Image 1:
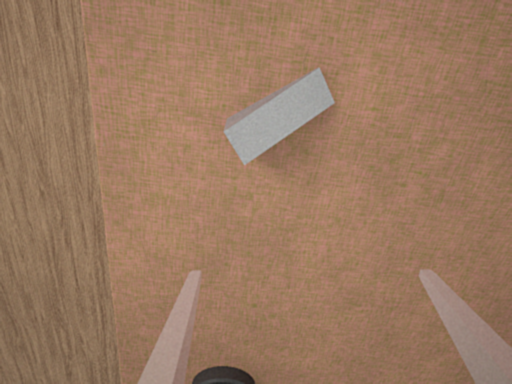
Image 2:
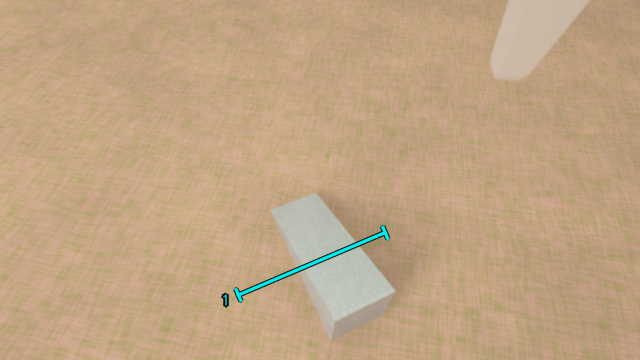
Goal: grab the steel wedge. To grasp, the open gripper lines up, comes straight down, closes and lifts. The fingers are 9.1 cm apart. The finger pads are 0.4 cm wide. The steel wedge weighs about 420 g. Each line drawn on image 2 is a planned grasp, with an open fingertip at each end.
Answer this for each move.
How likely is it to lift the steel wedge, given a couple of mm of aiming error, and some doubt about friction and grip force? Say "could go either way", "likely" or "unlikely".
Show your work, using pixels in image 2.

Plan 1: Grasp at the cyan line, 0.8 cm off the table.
Open fingertips: [238, 294] and [385, 232]
Way in: clear.
The fingers overlap it by 1.4 cm from their tips.
Width at the pads: 3.1 cm
Once gripped, the pads press on it head-on.
Weight: about 420 g
Center of mass: [332, 268], 0.9 cm horizontally from the middle of where it's gripped
The pads can hold that.
Answer: likely
